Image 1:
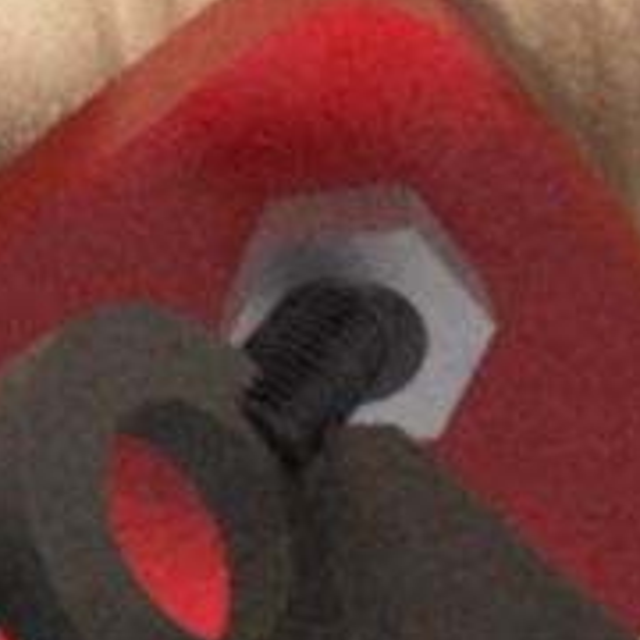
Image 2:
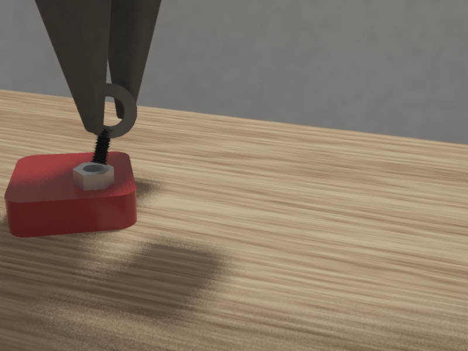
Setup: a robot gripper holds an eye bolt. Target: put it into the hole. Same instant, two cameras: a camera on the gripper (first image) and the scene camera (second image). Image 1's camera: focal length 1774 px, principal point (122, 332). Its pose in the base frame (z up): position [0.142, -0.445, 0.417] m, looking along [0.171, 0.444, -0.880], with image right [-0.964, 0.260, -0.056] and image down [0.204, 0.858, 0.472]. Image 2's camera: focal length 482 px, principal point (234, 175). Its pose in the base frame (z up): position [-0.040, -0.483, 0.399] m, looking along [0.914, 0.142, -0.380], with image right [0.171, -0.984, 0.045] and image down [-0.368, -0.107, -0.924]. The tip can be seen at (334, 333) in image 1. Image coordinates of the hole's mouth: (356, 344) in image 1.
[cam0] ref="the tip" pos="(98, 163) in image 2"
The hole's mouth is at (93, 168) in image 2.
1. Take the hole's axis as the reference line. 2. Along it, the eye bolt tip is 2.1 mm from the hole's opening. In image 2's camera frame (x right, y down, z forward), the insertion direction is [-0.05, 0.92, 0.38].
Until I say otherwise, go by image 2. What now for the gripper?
Tilt the eye bolt's rear end 15° left and 19° toward the camera, pivoting on its tip. Shift the eye bolt 2 mm left. Then slide it straight in.
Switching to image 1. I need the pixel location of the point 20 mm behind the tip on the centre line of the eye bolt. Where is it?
(201, 495)
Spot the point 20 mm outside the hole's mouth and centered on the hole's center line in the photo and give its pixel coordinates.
(378, 521)
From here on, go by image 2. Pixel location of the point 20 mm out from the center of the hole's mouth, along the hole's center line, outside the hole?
(90, 125)
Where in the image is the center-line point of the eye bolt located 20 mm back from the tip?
(107, 119)
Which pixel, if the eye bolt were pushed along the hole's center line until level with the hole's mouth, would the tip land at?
(99, 167)
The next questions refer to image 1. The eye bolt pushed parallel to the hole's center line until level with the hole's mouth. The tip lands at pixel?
(333, 318)
